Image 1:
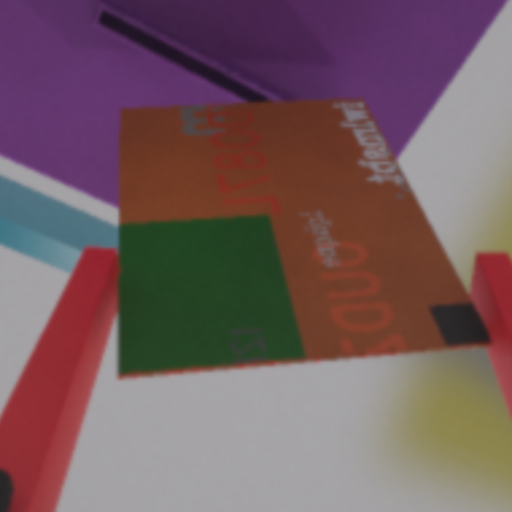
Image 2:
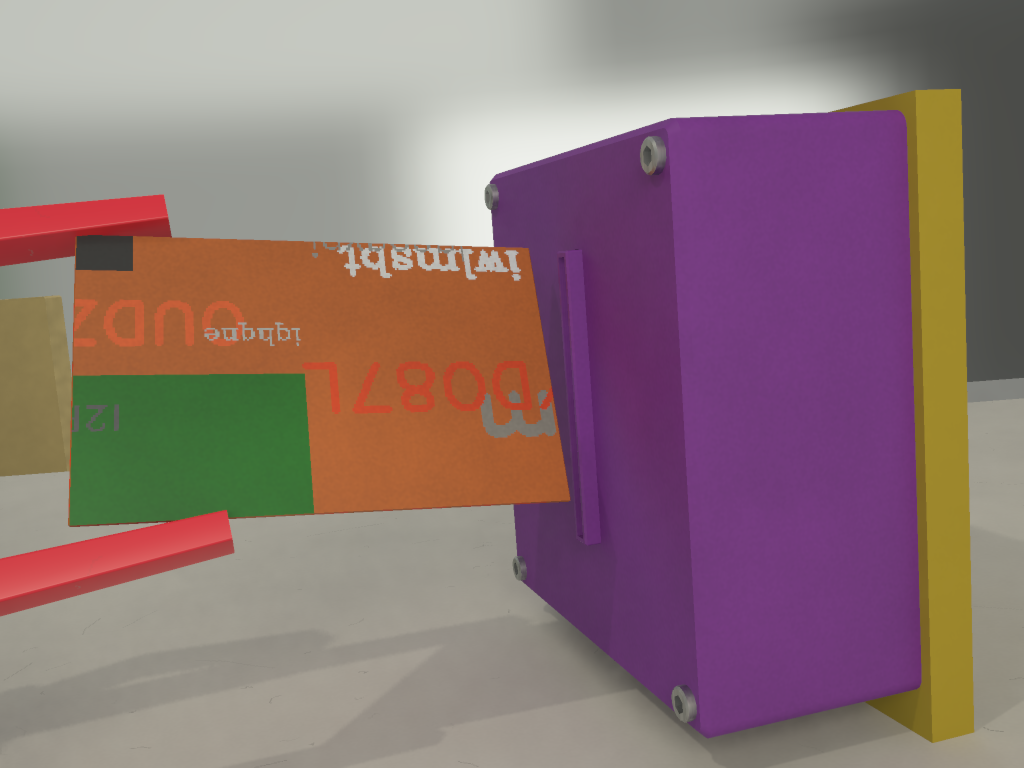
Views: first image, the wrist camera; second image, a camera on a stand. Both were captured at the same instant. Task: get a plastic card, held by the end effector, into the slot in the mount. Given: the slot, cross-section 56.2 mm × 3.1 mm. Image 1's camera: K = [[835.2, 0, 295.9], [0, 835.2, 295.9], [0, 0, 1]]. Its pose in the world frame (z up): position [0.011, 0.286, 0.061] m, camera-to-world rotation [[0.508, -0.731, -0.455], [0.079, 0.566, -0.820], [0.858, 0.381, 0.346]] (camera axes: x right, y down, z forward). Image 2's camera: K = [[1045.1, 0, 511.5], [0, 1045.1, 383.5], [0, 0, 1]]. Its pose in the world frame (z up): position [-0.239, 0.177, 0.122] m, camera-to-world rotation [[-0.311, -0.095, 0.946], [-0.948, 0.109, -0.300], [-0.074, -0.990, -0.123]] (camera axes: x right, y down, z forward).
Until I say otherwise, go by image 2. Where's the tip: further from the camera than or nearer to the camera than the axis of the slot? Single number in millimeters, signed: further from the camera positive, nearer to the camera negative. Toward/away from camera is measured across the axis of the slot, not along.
-1.9
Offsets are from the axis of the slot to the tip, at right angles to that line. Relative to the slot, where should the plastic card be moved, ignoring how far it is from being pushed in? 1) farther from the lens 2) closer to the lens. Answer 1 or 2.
1
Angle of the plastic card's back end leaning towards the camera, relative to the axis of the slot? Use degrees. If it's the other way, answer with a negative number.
+1
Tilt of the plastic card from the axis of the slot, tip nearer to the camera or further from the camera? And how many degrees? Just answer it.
1° further
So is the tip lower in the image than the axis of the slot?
no
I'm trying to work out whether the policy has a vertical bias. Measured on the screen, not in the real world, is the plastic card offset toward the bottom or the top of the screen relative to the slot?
Top
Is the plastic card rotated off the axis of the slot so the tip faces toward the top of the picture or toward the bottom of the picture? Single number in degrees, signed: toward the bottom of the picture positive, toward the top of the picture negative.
+5
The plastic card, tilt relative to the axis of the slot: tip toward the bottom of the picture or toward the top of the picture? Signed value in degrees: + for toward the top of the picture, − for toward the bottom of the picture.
-5
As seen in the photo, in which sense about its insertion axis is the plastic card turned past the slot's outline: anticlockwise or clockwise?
anticlockwise
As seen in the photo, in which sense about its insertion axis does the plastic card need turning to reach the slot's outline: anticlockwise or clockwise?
clockwise
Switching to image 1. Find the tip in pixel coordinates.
(243, 104)
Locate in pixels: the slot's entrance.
(218, 78)
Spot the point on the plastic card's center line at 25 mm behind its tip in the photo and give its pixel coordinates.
(257, 157)
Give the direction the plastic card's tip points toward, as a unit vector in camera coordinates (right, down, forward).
[-0.16, -0.60, 0.78]
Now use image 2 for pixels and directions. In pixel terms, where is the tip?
(548, 368)
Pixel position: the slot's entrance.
(570, 399)
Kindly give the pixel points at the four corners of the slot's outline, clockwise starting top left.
(558, 257), (564, 257), (583, 539), (577, 535)
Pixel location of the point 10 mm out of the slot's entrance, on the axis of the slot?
(523, 405)
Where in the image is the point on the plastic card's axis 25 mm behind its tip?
(423, 369)
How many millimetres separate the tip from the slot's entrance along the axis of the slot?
4.6 mm
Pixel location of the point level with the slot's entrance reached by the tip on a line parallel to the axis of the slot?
(570, 366)
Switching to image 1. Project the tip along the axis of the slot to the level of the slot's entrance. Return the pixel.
(243, 96)
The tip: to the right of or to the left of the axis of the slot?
right
